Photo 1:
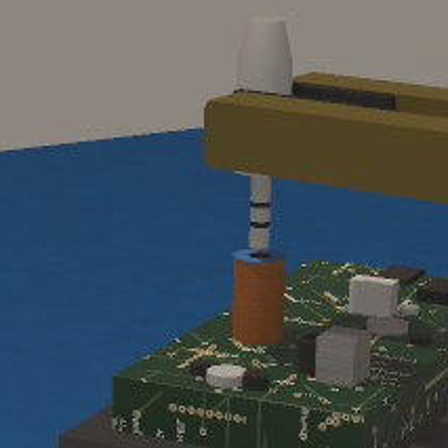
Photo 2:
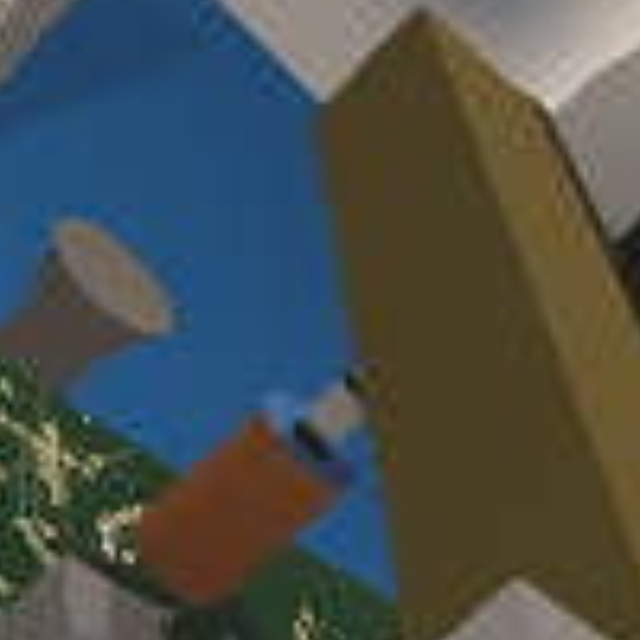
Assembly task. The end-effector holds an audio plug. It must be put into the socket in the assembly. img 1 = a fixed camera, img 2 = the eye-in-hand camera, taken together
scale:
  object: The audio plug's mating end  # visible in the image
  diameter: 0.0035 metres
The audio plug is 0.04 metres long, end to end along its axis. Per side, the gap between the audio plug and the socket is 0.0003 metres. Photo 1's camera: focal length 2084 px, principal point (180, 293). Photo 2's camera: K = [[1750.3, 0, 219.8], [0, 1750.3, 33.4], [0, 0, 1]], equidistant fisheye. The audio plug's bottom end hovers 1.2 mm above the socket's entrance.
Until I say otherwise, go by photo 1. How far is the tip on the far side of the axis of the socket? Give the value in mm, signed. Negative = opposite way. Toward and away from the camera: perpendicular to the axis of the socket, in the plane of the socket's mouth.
-0.2

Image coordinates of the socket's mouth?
(259, 255)

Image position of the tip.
(259, 249)

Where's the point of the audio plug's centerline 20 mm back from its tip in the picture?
(262, 137)

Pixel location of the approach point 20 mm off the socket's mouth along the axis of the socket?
(263, 144)

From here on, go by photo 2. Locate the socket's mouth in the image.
(310, 440)

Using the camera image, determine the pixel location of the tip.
(319, 428)

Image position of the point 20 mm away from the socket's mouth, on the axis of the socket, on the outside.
(500, 262)

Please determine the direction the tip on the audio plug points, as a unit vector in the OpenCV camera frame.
[-0.67, 0.70, 0.24]

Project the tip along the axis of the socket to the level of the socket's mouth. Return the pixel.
(307, 438)

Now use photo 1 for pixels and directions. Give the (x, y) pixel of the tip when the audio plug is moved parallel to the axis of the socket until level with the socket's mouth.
(258, 256)
